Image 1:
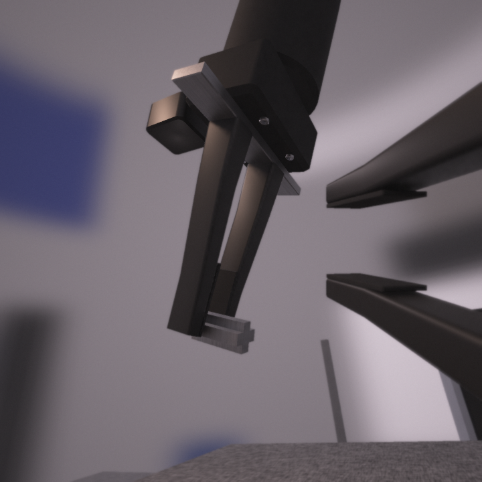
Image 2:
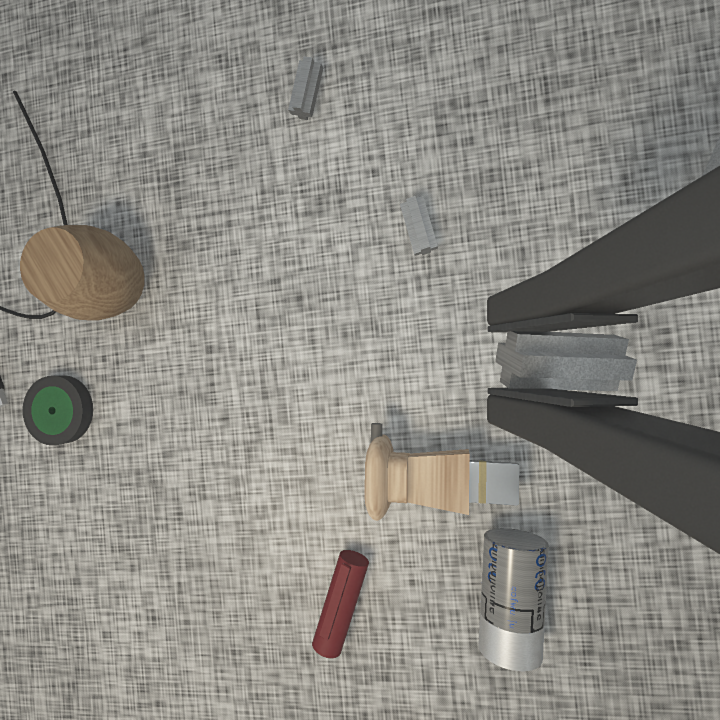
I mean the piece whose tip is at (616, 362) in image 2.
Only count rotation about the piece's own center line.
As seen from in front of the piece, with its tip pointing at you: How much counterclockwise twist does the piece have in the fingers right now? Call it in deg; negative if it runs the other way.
15
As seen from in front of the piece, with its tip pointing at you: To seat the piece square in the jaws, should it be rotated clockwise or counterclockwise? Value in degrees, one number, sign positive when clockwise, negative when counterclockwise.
15
